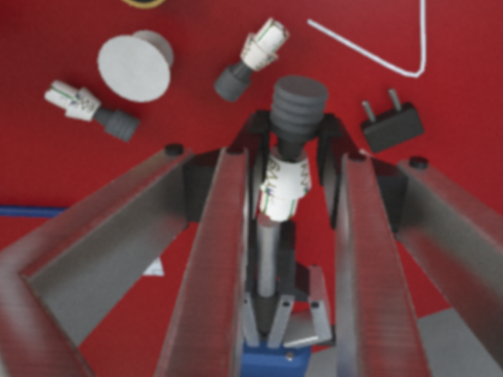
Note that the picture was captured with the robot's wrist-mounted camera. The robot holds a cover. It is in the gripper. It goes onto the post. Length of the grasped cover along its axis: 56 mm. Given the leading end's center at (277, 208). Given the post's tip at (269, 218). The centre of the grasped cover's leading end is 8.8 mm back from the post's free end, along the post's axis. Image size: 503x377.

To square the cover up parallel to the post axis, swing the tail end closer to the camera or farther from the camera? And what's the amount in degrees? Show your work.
If it were straight, the cover would be seen about 41° from end-on
It's seen about 47° from end-on
Its tail end leans 47 - 41 = 6° farther from the camera, so its leading end points closer to the camera
=> closer, 6 degrees

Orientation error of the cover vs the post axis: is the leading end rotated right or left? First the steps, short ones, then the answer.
Leading end at (277, 208)
50 mm back along its center line: (299, 102)
If it were straight, that would be at (283, 107)
The difference has a component of 15.3 px right
At about 2.95 px/mm, that's 15.3 / 2.95 = 5.2 mm
Its tail end leans asin(5.2 / 50) = 6° that way, so its leading end points left
=> left
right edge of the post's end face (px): (280, 218)
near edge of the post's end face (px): (268, 227)
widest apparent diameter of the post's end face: 23 px
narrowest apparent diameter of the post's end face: 18 px
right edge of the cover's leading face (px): (294, 210)
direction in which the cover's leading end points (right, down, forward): [-0.16, 0.83, 0.54]
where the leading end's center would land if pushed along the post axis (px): (276, 221)
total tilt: 8 degrees
